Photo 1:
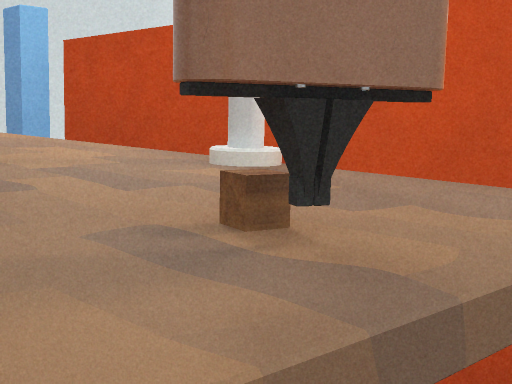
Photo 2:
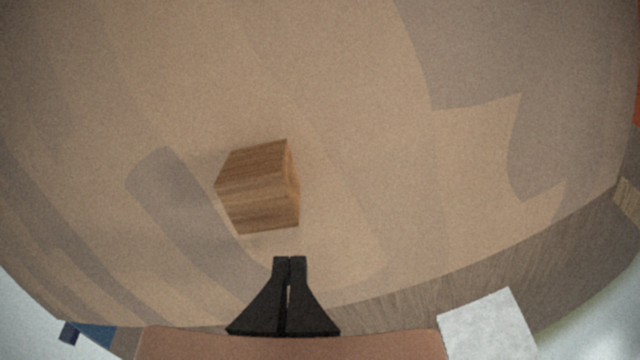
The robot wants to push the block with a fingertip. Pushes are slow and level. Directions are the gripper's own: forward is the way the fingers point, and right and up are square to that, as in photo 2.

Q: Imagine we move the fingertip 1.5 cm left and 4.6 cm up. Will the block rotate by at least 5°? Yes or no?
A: Yes

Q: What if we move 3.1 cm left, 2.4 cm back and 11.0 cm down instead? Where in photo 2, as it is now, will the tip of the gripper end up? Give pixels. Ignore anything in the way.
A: (268, 357)

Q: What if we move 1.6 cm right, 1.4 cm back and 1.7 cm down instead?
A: (319, 295)

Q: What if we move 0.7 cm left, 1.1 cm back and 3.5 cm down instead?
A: (285, 306)

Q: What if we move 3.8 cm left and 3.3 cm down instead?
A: (241, 290)

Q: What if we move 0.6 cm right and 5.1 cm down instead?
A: (306, 303)
